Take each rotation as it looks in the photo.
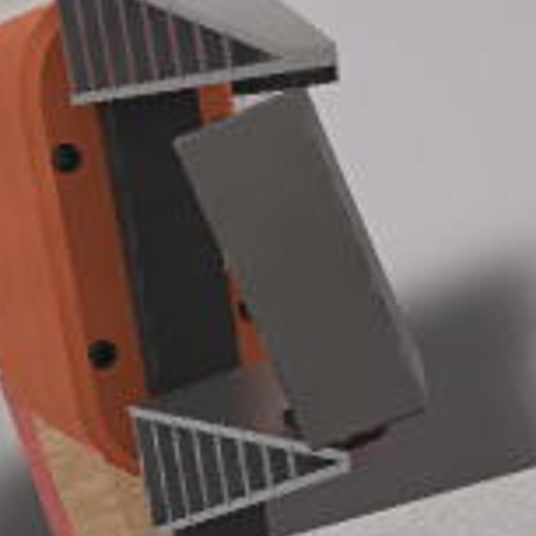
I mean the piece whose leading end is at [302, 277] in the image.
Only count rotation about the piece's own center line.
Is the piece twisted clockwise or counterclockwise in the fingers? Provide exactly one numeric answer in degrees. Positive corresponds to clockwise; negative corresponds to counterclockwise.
-15
